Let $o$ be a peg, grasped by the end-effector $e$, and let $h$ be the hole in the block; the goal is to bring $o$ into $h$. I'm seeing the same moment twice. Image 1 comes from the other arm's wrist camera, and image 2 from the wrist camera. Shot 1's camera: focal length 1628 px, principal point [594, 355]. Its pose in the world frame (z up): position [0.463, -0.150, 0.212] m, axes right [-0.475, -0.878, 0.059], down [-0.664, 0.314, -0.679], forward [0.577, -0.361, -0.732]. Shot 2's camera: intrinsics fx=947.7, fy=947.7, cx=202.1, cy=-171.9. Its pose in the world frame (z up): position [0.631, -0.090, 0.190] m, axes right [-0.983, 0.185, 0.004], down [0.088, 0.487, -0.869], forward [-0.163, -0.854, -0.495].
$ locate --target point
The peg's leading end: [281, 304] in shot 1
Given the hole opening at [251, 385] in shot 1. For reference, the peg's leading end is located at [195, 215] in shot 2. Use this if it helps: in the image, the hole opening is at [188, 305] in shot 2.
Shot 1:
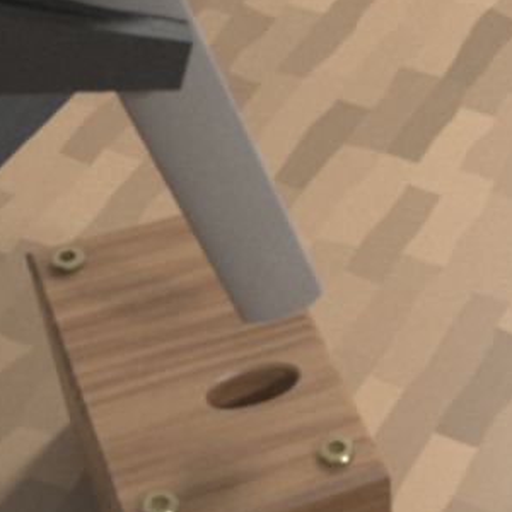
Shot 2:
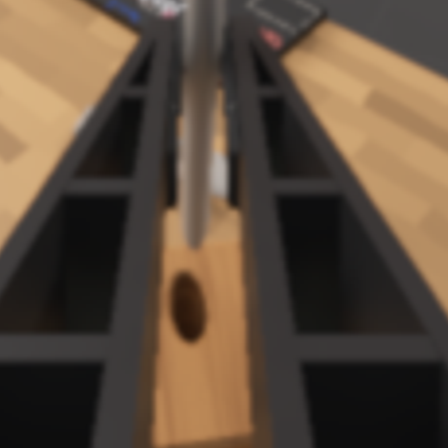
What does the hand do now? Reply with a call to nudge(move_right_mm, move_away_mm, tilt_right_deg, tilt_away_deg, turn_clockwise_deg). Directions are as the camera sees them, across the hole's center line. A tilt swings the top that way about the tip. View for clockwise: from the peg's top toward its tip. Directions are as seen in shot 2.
nudge(-1.2, -5.3, -1, 14, -8)
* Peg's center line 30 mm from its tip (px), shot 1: [200, 146]
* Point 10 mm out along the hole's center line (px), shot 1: [244, 336]
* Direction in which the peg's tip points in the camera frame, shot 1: [0.17, 0.60, 0.78]
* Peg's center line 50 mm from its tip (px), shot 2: [202, 46]
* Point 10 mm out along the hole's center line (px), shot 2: [187, 267]
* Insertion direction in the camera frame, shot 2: [0.00, 0.87, 0.49]
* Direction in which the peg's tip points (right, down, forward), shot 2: [-0.02, 0.72, 0.69]
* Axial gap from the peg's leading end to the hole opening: 16.1 mm
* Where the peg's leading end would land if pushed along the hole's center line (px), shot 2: [195, 276]
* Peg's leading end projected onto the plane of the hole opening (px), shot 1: [291, 384]
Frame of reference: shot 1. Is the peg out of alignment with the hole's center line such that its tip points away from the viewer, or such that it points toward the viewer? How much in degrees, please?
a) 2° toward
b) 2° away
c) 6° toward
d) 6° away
b
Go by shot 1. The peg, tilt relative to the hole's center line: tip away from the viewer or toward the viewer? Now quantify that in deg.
Away, 2°
